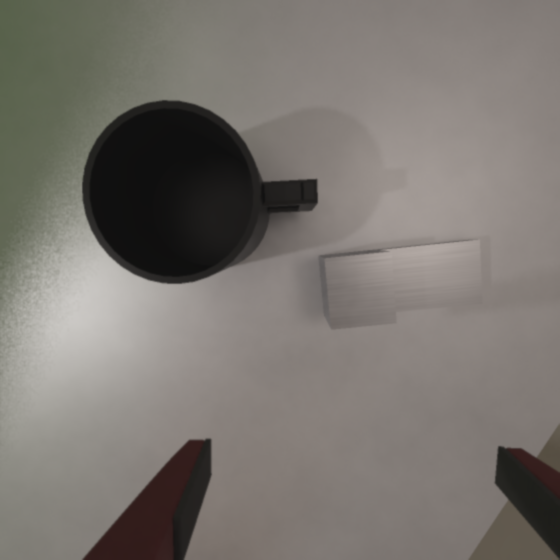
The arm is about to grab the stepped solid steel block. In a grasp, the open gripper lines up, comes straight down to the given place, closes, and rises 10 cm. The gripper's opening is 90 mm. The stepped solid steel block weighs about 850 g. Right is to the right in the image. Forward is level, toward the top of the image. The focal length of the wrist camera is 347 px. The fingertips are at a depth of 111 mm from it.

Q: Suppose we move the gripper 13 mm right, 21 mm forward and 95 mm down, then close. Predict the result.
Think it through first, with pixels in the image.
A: Open fingertips: (267, 323) and (422, 326)
Their height above the table: 47 mm
Way in: clear.
Between the pads: nothing. They close 5 mm short of it.
Answer: The fingers miss it, and close on air.

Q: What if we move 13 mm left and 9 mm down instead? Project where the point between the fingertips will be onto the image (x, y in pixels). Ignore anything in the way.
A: (311, 443)

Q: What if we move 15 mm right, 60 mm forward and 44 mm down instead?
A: (371, 263)

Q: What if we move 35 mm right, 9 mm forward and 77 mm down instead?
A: (392, 354)
